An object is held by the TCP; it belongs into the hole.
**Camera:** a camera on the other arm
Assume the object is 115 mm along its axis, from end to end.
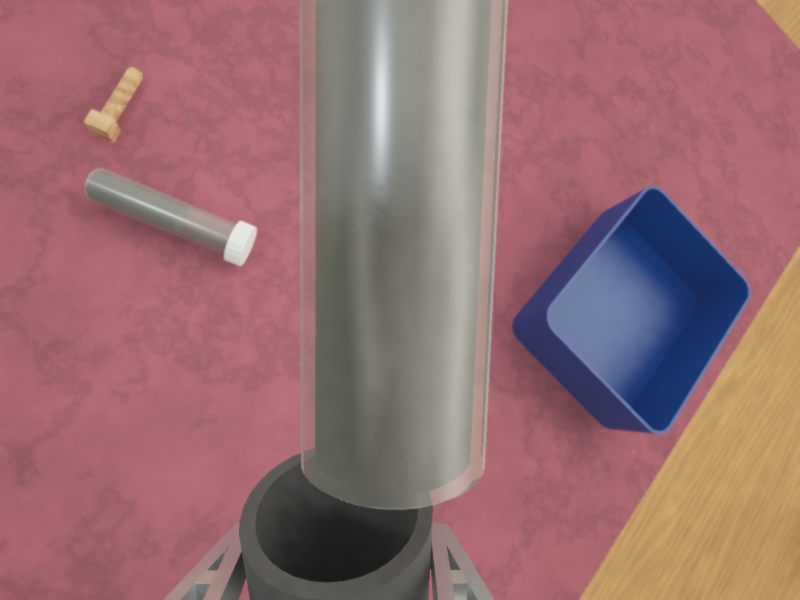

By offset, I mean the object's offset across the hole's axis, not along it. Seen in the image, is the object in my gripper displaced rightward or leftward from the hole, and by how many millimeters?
Rightward, 8.4 mm
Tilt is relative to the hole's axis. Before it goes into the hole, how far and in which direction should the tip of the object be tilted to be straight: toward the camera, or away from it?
14.8° away from the camera
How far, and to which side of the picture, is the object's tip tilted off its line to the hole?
2.2° to the left
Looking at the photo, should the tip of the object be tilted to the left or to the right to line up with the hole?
To the right.
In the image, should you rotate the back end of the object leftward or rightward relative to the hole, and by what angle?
Leftward, 2.2°
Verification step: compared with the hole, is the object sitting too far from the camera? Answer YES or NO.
NO
